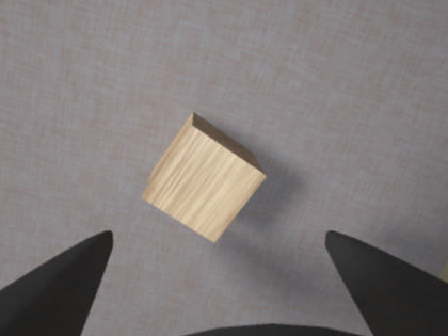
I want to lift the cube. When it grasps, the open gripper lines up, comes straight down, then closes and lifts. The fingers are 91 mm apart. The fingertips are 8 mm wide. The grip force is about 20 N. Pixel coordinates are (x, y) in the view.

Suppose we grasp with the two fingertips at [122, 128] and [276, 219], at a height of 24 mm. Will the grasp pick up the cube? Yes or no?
Yes
